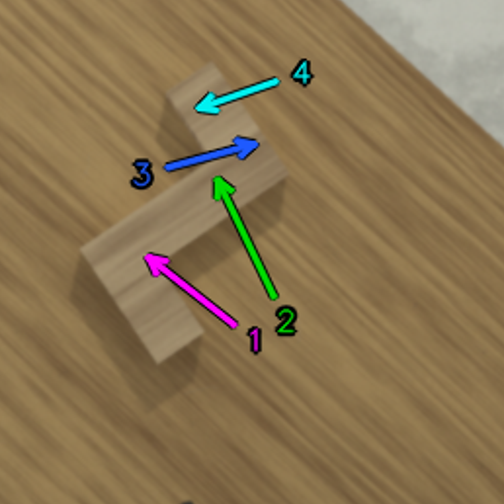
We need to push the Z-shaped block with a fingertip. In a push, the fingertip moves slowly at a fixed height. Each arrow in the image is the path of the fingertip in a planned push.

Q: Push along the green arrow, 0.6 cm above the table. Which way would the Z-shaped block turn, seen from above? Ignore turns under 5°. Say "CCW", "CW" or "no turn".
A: CCW
